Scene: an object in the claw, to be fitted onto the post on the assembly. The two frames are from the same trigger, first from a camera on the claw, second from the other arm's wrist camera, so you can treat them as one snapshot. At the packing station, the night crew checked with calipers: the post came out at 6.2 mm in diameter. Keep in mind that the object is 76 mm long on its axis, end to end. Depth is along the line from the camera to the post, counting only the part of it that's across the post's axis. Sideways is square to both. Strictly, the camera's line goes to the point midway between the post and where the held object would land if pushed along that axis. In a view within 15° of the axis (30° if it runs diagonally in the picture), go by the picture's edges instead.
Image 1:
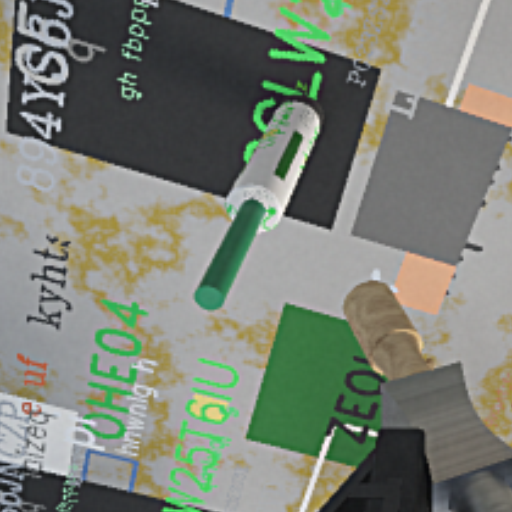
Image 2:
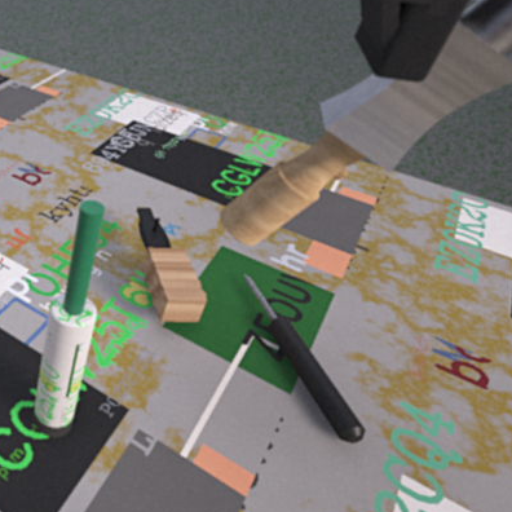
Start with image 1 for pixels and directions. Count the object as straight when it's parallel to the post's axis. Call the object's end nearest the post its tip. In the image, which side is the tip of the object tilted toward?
Left
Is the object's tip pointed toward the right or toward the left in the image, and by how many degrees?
Toward the left, 24°
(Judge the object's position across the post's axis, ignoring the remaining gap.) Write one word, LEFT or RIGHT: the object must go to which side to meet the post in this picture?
LEFT
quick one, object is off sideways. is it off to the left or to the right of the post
to the right
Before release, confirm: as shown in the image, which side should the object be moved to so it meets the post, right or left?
Left
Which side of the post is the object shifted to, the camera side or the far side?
The camera side, 13.8 mm.
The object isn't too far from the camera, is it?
No, it isn't.
